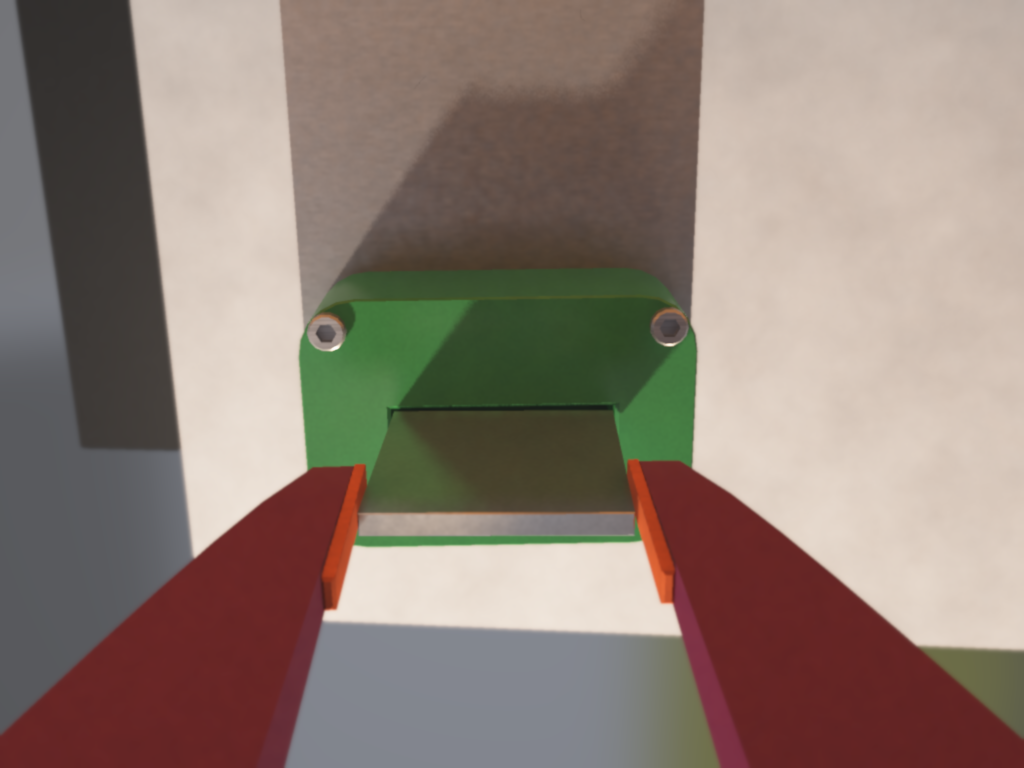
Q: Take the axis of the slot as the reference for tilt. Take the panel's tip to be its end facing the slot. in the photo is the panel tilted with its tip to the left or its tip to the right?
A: right

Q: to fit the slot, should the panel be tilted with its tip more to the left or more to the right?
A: left

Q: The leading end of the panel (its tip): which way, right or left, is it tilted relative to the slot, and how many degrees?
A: Right, 2°
